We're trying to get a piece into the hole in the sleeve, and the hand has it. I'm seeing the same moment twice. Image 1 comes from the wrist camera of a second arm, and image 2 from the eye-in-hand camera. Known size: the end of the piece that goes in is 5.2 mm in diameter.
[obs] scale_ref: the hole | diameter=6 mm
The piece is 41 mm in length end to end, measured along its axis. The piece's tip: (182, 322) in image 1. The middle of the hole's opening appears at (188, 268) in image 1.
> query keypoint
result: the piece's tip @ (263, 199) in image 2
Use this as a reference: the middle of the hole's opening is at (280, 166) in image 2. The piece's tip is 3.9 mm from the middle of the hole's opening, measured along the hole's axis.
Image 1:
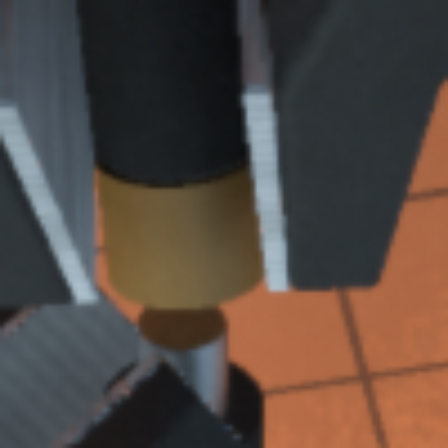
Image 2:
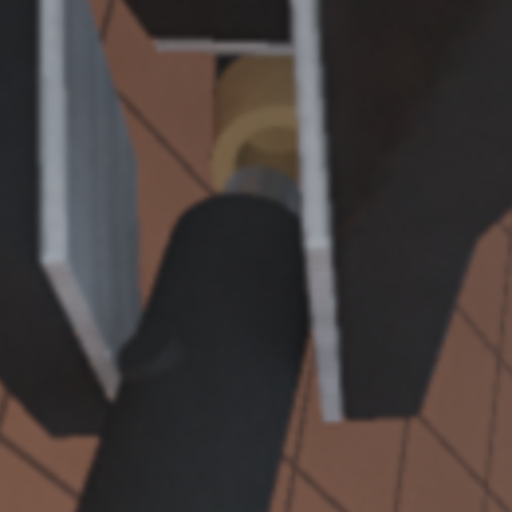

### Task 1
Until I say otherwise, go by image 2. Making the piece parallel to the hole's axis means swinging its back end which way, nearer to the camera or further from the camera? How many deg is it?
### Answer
1° nearer

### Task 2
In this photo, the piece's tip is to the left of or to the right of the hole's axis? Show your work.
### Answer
Tip at (263, 199), hole at (280, 166)
Gap along the axis ≈ 3.9 mm
Pushed straight in, it lands at (263, 164)
Its miss has a component of 17.4 px to the left
Scale that way ≈ 15.71 px/mm
Offset = 17.4 / 15.71 = 1.1 mm
Answer: left

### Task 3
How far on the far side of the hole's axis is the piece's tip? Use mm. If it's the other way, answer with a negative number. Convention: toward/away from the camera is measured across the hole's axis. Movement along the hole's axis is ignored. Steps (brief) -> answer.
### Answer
Image 2: tip at (263, 199), hole at (280, 166)
Image 1: tip at (182, 322), hole at (188, 268)
Let g be the gap along the axis, d the offset away from image 2's camera, and s the offset to the right in image 2
s ≈ -1.1 mm
In image 2 it looks 2.0 mm out along the axis: 0.55 g + 0.83 d + 0.01 s = 2.0
In image 1 it looks 2.9 mm out along the axis: 0.88 g - 0.21 d + 0.43 s = 2.9
Solving: g = 3.8 mm, d = -0.1 mm
Answer: -0.1

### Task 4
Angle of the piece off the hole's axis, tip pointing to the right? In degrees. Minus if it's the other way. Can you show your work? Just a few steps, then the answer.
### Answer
Tip at (263, 199)
20 mm back along its center line: (201, 414)
If it were straight, that would be at (265, 414)
The difference has a component of 63.7 px to the left
At about 18.63 px/mm, that's 63.7 / 18.63 = 3.4 mm
Its back end leans asin(3.4 / 20) = 10° that way, so its tip points to the right
Answer: 10
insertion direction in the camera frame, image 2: [-0.04, -0.71, 0.71]
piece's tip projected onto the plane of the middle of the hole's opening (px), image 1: (176, 261)
